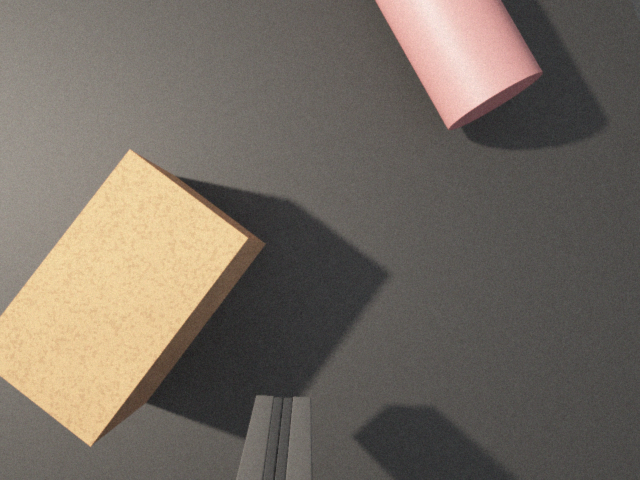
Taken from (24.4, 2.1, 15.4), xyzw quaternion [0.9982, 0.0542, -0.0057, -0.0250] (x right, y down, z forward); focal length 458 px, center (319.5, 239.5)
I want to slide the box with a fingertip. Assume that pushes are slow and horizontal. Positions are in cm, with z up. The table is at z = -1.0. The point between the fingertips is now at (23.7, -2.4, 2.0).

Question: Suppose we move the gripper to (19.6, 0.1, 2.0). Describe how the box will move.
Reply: It slides along with almost no turn.

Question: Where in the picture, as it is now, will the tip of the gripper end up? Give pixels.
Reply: (152, 315)

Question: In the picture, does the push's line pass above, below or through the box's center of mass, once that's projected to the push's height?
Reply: Through it

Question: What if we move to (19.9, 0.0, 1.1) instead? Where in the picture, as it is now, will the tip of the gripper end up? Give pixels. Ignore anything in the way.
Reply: (173, 315)

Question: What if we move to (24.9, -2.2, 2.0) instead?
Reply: (326, 415)

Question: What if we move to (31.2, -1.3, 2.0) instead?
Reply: (549, 406)
